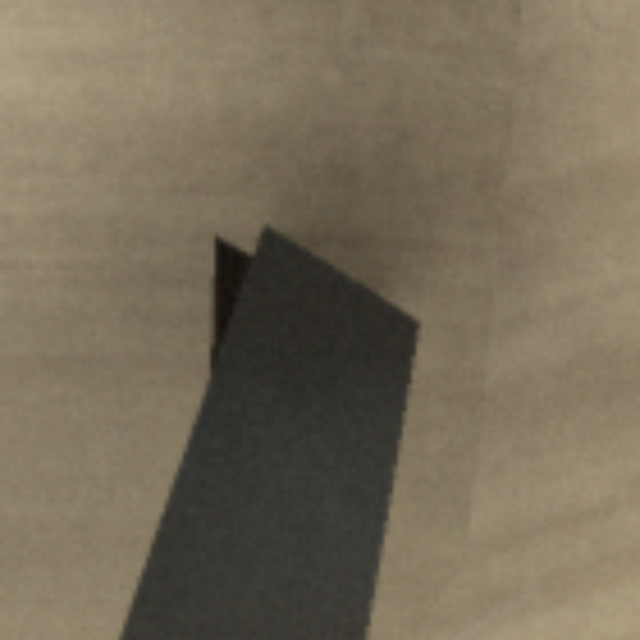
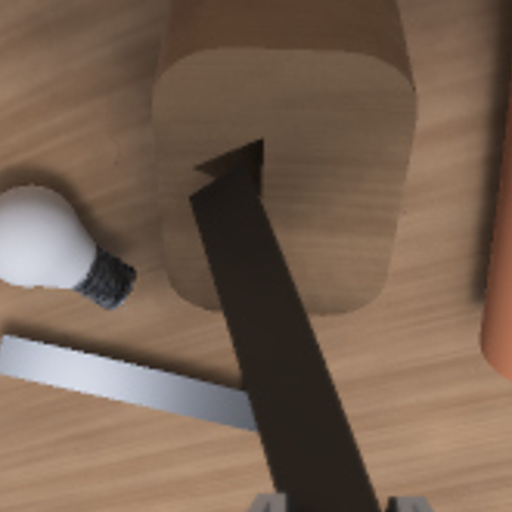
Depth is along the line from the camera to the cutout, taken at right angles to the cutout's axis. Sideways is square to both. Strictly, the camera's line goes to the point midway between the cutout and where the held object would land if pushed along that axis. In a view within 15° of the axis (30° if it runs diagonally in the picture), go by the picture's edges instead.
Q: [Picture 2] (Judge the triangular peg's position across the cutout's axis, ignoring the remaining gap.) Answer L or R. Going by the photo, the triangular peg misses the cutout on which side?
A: L
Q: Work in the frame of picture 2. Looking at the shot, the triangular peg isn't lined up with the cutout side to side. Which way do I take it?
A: Right
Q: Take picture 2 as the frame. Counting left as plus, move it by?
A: -2 mm
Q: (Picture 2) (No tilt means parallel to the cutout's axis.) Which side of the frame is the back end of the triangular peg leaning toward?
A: Right
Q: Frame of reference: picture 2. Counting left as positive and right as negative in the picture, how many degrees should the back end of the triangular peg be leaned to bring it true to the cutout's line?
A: 13°
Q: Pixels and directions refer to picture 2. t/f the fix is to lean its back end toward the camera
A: false
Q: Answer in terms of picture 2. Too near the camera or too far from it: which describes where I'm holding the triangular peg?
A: Too far from it.
